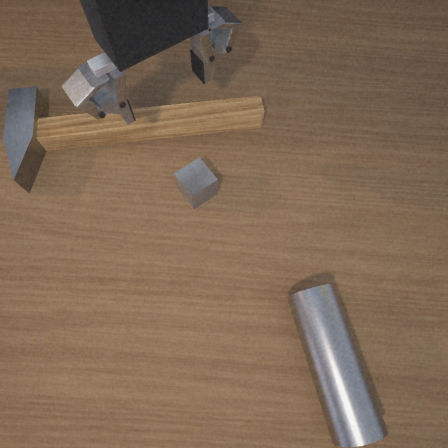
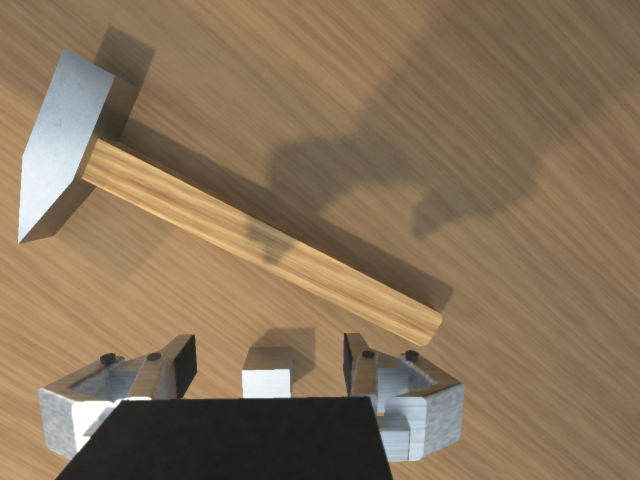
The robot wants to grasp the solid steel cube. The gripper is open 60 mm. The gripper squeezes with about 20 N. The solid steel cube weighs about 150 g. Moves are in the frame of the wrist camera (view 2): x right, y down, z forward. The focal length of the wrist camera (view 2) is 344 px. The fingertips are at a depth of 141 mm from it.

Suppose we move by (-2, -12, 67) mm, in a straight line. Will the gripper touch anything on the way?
Yes

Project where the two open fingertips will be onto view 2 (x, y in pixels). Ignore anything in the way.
(232, 296) and (332, 296)

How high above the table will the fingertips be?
4 mm
